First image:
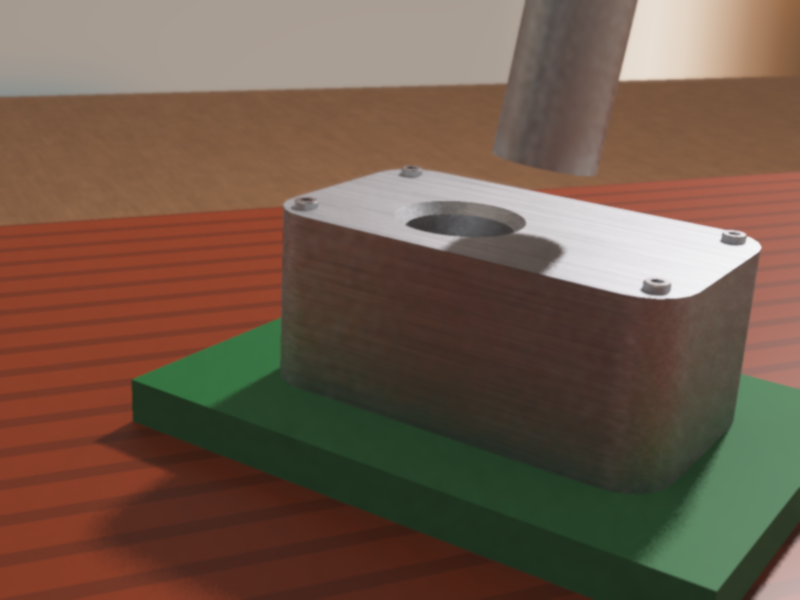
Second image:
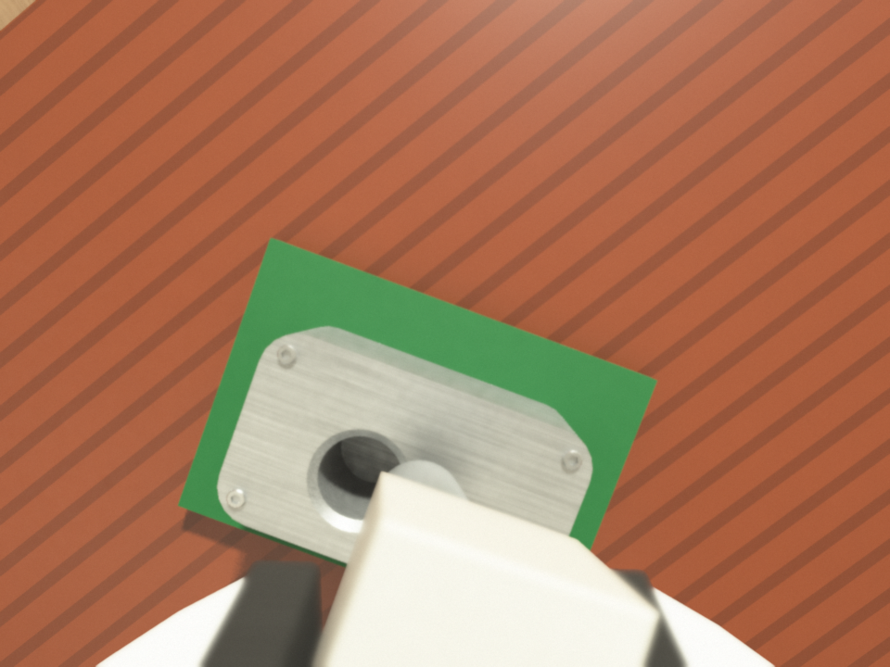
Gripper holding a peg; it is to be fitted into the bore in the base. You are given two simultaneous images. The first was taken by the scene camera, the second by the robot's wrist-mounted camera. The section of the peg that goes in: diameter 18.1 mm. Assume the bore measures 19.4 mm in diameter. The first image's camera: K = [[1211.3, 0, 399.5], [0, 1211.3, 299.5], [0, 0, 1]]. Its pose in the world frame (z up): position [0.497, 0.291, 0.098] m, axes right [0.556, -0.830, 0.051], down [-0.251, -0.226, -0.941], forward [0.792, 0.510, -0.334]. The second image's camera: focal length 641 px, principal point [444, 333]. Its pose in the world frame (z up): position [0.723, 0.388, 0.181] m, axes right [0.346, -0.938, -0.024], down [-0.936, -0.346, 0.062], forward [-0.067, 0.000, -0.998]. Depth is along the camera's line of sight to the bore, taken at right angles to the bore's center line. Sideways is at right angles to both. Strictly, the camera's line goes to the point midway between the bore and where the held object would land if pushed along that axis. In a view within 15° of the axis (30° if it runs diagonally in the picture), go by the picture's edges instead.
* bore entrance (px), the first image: [460, 218]
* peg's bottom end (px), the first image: [544, 163]
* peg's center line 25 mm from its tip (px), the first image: [578, 14]
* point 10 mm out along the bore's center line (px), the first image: [464, 162]
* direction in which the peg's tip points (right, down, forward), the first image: [-0.19, 0.95, 0.25]
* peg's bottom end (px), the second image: [418, 505]
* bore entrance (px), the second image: [358, 481]
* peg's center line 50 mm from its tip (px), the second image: [440, 590]
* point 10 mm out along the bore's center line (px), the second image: [351, 495]
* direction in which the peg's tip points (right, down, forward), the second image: [-0.10, 0.05, 0.99]
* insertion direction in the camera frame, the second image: [0.02, -0.06, 1.00]
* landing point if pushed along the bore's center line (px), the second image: [421, 487]
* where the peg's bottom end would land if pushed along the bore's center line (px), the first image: [538, 229]

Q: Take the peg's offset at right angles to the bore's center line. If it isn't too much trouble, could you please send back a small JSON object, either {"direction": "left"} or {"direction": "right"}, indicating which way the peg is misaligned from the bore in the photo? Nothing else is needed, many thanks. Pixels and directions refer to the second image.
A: {"direction": "right"}

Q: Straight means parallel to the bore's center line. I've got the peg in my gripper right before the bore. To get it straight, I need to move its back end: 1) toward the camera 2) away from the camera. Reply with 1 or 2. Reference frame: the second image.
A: 2

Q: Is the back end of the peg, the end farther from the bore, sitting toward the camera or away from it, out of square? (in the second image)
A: Toward the camera
